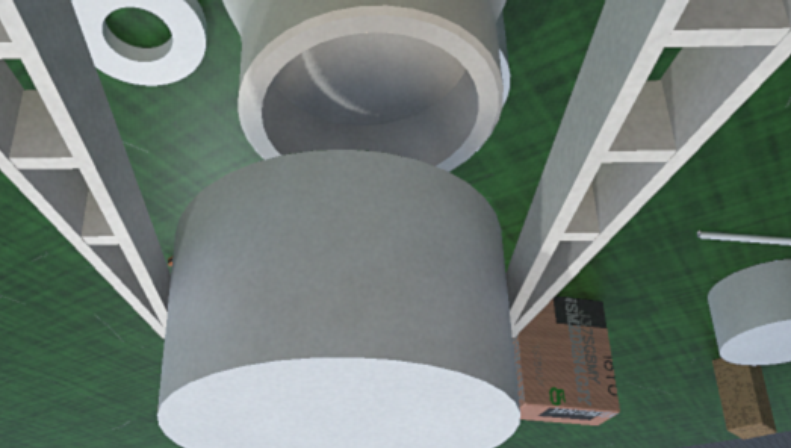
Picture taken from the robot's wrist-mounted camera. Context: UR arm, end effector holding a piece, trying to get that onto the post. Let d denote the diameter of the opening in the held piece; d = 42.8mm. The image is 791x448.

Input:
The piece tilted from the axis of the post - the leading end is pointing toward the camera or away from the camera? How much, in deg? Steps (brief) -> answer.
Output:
If it were straight, the piece would be seen about 58° from end-on
It's seen about 58° from end-on
Its tail end leans 58 - 58 = 0°
Answer: 0°

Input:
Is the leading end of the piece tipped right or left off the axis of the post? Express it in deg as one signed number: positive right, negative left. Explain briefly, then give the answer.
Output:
Leading end at (336, 253)
20 mm back along its center line: (337, 381)
If it were straight, that would be at (336, 381)
The difference has a component of 0.3 px right
At about 7.48 px/mm, that's 0.3 / 7.48 = 0.0 mm
Its tail end leans asin(0.0 / 20) = 0° that way
Answer: 0

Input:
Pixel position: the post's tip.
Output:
(369, 118)

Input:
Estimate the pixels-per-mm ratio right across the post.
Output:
6.4

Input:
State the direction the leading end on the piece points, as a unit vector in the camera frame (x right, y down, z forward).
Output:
[0.01, -0.92, 0.40]

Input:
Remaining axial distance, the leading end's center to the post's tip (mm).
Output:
24.5 mm

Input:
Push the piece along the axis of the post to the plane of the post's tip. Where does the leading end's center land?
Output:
(336, 118)
